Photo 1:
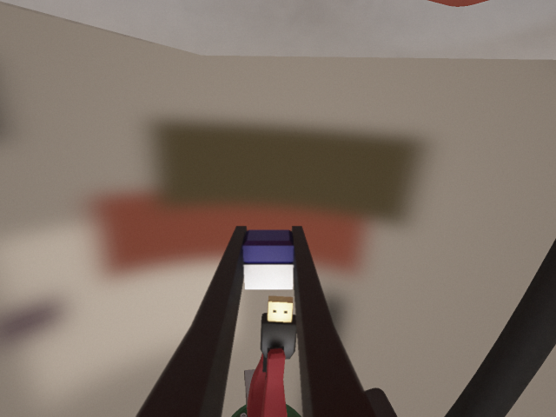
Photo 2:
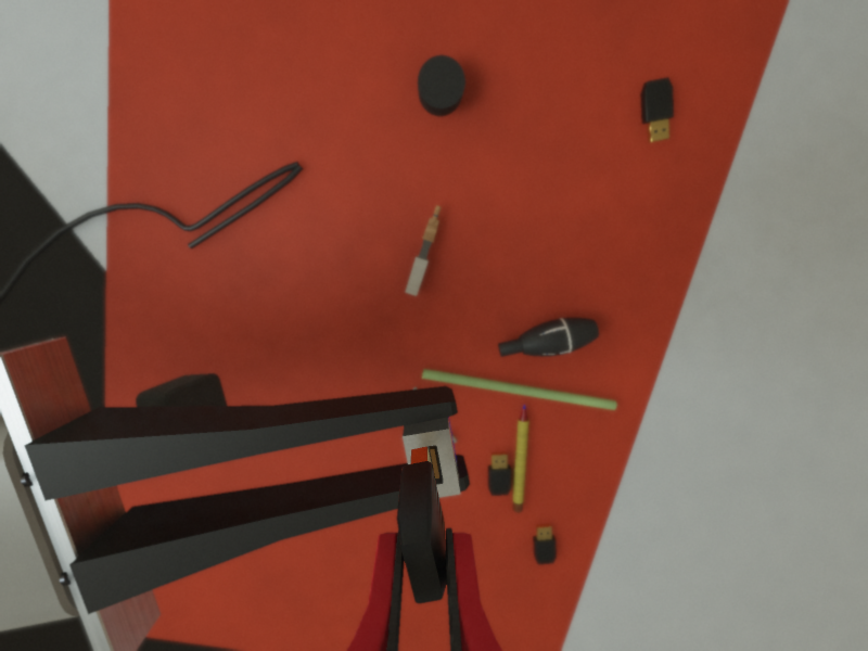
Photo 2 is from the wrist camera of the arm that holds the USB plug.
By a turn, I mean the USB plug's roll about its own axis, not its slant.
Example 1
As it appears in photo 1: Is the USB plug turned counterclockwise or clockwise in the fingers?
Clockwise

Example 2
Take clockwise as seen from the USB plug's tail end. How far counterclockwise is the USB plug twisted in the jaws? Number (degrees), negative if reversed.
12
